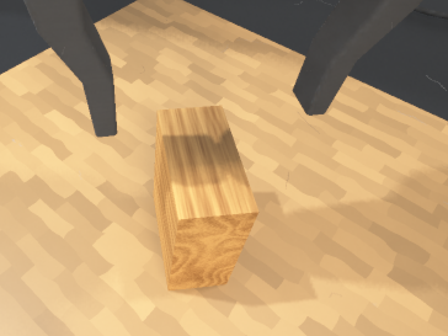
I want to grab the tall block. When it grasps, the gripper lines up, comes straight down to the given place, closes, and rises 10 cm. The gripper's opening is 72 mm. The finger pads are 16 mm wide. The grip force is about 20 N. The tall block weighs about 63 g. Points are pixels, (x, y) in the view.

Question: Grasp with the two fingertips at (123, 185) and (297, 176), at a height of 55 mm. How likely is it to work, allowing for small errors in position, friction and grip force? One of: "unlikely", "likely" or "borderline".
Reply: likely
